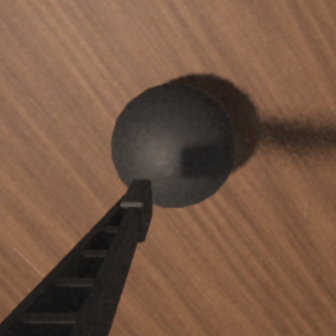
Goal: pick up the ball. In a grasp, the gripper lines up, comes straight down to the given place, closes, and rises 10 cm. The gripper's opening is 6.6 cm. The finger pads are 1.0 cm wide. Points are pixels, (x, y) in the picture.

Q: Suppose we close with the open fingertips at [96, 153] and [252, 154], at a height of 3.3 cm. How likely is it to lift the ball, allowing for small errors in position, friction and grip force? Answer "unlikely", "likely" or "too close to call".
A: likely
